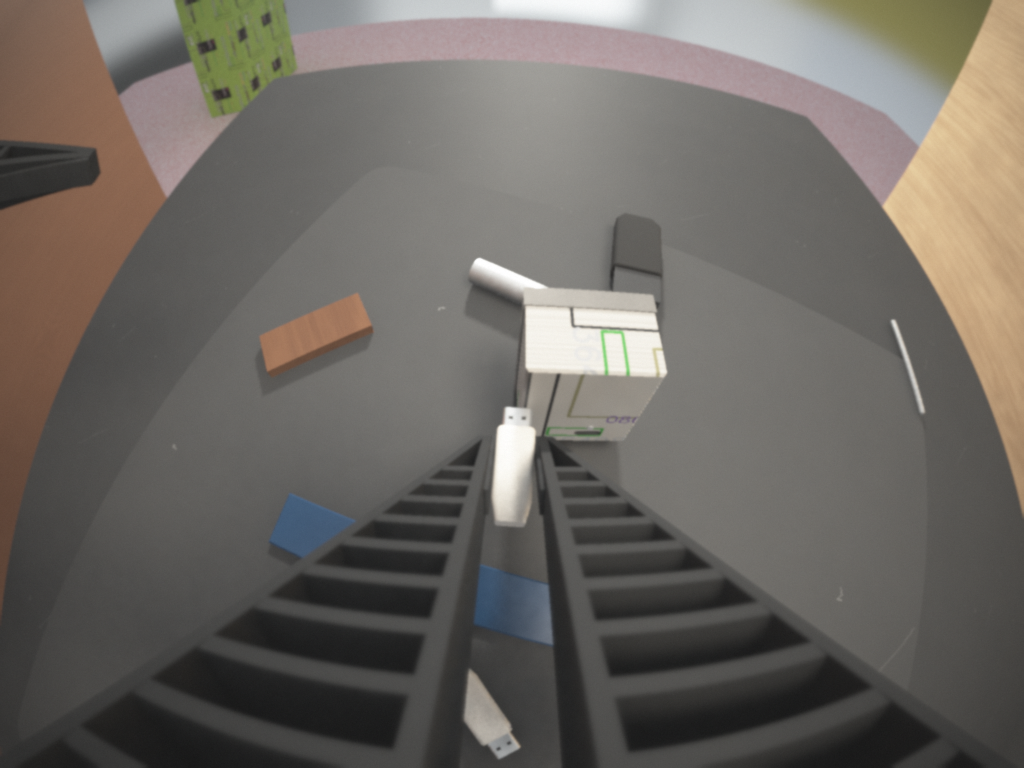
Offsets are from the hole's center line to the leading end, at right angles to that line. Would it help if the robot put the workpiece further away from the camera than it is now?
Yes

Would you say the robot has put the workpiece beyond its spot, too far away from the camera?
No

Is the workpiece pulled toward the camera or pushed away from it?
pulled

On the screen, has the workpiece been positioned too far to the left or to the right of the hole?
It has been positioned too far to the left.

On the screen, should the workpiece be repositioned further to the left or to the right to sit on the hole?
It should be repositioned further to the right.

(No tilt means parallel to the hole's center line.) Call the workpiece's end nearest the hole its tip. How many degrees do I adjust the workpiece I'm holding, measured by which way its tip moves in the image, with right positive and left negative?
-3.2°
